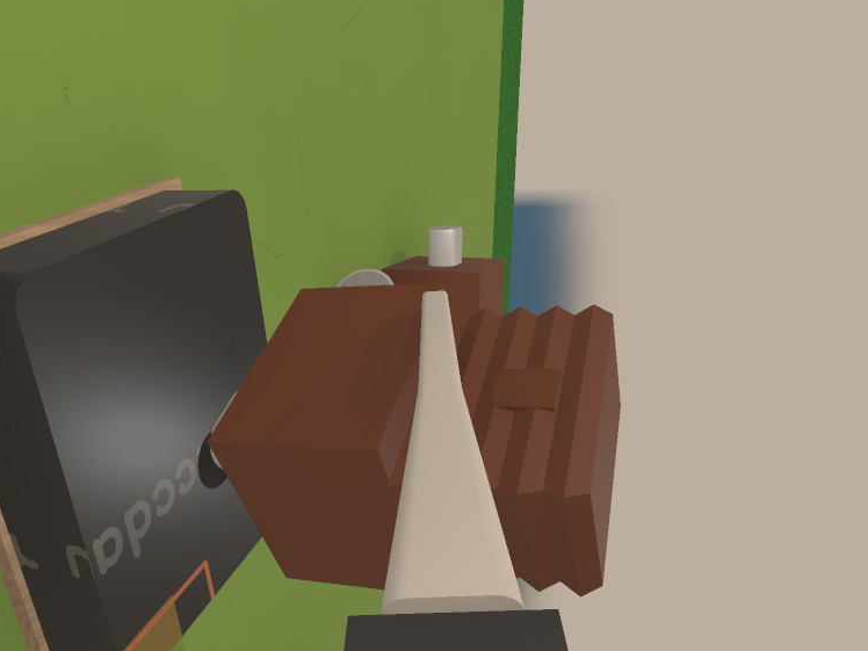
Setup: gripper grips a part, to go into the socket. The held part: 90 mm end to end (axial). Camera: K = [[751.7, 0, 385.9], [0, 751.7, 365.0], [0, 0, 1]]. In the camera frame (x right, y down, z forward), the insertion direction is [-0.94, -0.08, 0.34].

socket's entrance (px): [225, 448]
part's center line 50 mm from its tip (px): [423, 435]
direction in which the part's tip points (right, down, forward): [-0.92, 0.00, 0.38]
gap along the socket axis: 3 mm
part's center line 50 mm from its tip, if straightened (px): [425, 451]
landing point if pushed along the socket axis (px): [221, 426]
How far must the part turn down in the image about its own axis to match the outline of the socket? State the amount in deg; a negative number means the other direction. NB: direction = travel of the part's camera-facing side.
-17.3
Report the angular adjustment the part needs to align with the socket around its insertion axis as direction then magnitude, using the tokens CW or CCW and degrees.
CW 17.3
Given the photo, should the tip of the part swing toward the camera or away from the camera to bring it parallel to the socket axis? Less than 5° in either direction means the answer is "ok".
ok
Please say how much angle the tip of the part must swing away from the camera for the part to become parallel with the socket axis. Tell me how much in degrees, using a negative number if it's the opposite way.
-2.9
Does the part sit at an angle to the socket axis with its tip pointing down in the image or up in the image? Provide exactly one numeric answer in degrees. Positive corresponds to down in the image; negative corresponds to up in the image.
4.0
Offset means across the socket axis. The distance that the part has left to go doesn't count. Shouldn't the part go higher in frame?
No
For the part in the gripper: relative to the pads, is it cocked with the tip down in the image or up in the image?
down
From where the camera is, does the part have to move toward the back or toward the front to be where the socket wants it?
back
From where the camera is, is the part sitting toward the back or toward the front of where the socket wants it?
front
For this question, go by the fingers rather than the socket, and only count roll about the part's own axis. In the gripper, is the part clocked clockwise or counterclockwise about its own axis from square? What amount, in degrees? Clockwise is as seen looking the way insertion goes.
counterclockwise, 16.9°
